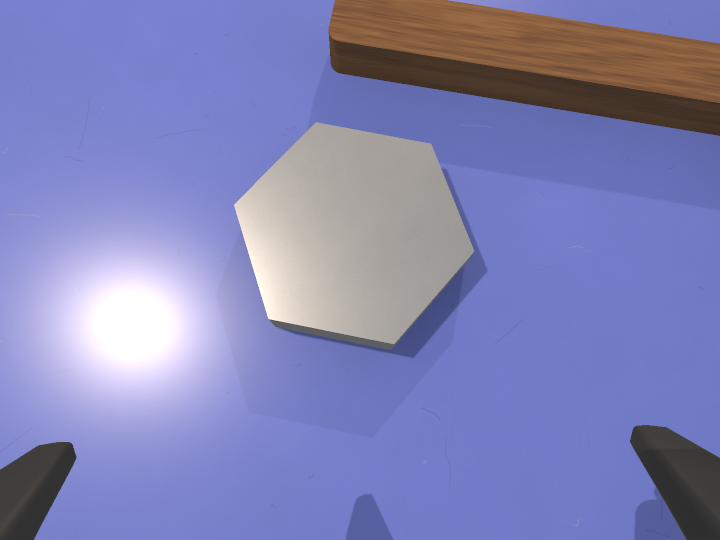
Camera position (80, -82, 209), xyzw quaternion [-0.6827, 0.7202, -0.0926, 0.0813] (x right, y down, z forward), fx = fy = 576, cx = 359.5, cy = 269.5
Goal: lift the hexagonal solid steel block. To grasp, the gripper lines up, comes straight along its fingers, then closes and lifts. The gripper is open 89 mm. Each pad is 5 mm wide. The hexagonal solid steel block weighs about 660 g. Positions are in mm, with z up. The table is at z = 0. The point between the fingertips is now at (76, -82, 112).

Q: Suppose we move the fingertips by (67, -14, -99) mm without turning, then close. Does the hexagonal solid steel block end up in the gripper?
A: No

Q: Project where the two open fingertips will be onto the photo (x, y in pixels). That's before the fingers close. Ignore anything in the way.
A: (258, 235) and (508, 229)
